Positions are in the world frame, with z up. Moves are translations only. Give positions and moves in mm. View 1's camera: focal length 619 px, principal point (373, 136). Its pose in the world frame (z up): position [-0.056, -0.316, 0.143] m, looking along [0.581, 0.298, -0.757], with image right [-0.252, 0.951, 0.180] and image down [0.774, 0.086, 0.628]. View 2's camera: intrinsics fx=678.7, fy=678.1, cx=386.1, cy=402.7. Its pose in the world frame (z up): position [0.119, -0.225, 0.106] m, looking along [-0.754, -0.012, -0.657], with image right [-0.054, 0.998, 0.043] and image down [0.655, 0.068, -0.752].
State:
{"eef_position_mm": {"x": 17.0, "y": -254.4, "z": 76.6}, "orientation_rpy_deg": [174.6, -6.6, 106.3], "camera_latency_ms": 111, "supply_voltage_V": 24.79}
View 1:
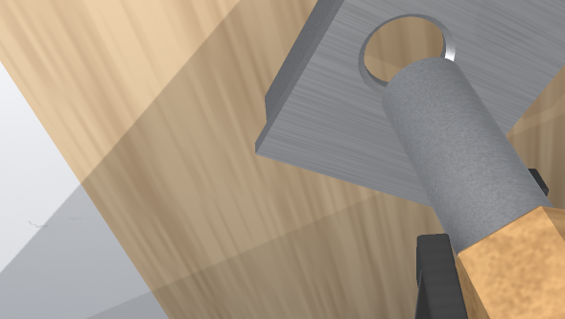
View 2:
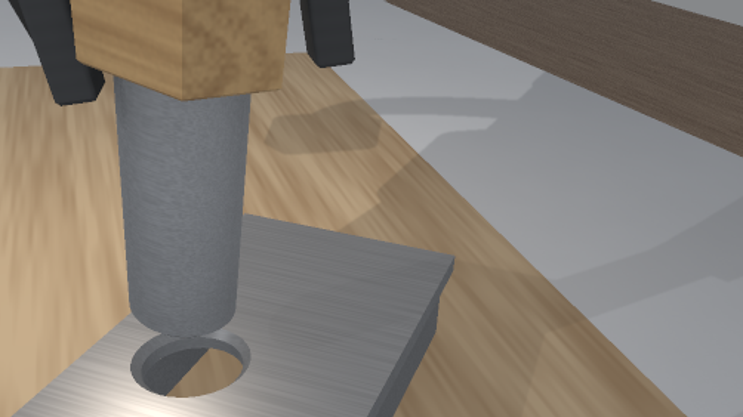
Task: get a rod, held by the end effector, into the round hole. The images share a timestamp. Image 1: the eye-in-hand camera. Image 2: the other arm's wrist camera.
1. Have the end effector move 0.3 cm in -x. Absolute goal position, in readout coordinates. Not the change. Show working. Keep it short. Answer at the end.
Now at {"x": 17.0, "y": -254.4, "z": 76.6}
Move by {"x": -3.0, "y": 0.0, "z": 0.0}
x: 17.0 - 3.0 = 14.0
y: -254.4 + 0.0 = -254.4
z: 76.6 + 0.0 = 76.6
Final answer: {"x": 14.0, "y": -254.4, "z": 76.6}
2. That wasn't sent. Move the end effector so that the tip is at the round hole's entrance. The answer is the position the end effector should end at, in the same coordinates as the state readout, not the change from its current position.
{"x": 17.0, "y": -254.6, "z": 65.0}
